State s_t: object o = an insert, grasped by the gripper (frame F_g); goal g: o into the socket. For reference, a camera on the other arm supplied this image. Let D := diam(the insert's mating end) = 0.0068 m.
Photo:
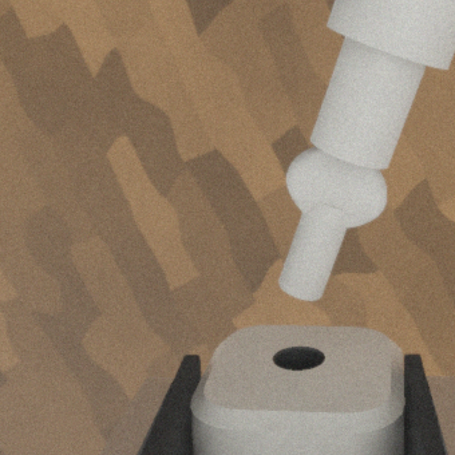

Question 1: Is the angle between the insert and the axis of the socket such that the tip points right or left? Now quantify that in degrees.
left, 19°
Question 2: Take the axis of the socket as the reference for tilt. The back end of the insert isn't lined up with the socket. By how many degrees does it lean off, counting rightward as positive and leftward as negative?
+19°
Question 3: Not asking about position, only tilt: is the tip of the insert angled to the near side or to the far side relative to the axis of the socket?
far side
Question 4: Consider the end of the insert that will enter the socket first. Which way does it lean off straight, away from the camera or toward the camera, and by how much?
Away from the camera, 3°
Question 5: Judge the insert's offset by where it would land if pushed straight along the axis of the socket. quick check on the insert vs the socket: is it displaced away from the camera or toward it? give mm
away from the camera, 2.5 mm
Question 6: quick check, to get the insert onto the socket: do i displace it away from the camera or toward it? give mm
toward the camera, 2.5 mm
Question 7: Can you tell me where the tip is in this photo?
[299, 289]
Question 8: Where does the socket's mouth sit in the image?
[298, 358]
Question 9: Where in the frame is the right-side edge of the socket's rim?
[322, 357]
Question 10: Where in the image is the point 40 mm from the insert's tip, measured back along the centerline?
[393, 31]
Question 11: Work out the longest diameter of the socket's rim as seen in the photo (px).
48 px
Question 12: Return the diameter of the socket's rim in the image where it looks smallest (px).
22 px
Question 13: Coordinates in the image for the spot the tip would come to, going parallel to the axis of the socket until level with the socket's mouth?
[301, 350]
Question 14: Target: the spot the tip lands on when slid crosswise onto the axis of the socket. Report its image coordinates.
[297, 296]
